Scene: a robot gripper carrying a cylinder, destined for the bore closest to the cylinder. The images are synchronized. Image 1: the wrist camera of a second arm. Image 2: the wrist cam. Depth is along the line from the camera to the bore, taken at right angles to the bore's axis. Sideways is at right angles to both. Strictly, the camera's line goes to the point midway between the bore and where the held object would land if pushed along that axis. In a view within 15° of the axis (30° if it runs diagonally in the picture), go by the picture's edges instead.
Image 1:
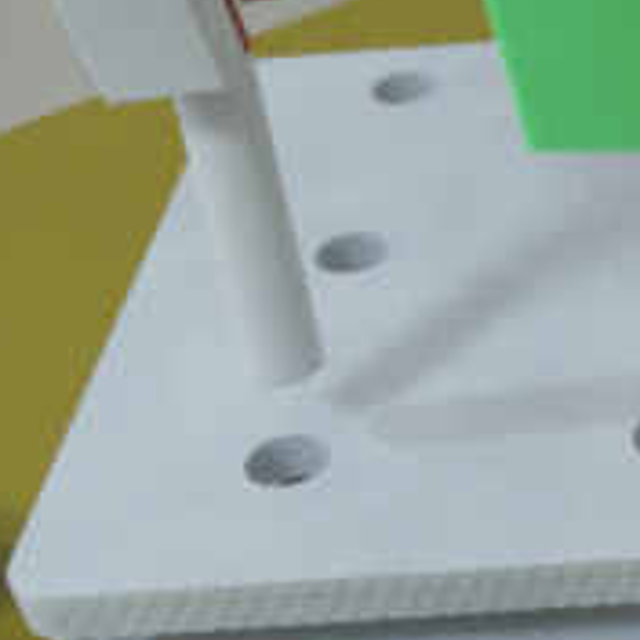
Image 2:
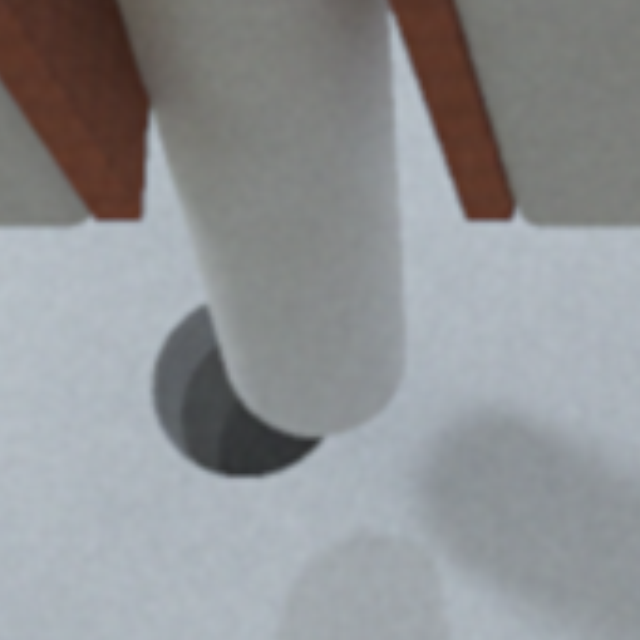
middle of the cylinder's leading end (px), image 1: (287, 371)
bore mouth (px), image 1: (288, 459)
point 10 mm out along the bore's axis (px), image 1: (269, 402)
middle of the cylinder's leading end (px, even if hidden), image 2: (317, 353)
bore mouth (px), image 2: (247, 385)
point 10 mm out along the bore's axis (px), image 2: (210, 342)
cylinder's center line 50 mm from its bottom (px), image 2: (261, 27)
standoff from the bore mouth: 10.6 mm
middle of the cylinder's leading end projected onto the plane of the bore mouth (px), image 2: (350, 397)
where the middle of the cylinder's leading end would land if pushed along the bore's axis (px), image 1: (307, 431)
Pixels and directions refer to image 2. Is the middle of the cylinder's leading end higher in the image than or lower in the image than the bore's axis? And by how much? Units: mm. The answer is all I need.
lower, 0.8 mm
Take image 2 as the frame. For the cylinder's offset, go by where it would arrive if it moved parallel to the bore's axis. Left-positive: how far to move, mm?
6.8 mm
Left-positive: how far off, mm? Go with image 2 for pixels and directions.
-6.8 mm
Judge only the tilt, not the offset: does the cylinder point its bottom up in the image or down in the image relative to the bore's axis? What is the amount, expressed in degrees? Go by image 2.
down, 1°
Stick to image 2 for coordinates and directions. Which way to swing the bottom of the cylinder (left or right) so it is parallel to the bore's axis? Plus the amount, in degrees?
right, 9°
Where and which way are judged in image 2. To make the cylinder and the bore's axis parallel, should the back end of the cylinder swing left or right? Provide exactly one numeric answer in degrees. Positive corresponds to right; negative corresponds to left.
-9
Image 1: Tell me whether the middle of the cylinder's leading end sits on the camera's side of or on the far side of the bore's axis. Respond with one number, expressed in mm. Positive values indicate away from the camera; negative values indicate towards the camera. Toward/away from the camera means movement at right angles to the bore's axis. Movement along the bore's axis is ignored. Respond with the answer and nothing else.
5.8
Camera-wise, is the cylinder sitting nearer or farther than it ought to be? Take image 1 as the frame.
farther
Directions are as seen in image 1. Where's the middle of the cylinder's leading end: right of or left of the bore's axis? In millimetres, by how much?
right, 3.7 mm
